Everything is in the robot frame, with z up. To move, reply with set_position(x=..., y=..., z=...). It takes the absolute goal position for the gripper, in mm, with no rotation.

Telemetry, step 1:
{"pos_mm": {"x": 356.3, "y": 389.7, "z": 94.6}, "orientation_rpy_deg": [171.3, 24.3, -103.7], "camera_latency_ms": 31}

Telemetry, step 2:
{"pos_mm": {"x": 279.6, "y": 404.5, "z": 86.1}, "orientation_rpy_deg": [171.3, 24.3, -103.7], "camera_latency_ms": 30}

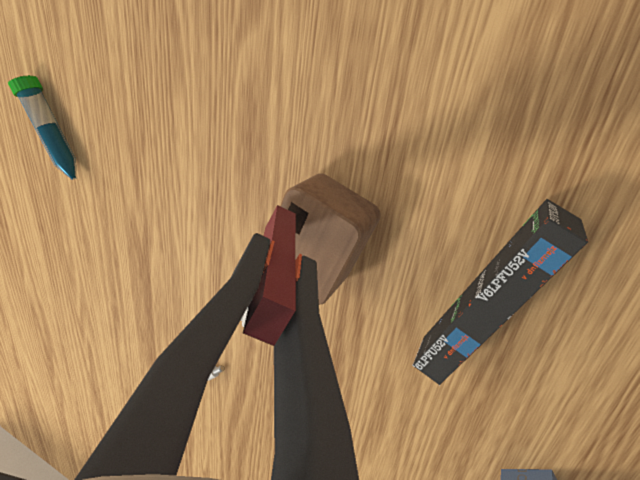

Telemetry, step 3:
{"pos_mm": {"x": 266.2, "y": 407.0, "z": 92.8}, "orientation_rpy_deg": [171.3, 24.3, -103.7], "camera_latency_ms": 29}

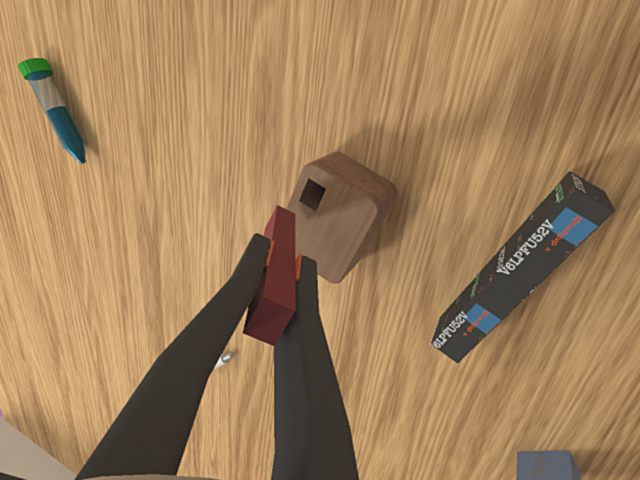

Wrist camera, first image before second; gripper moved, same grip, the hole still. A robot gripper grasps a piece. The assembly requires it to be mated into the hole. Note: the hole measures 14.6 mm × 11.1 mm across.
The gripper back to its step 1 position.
set_position(x=356.3, y=389.7, z=94.6)
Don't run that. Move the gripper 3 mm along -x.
set_position(x=263.2, y=407.0, z=92.8)
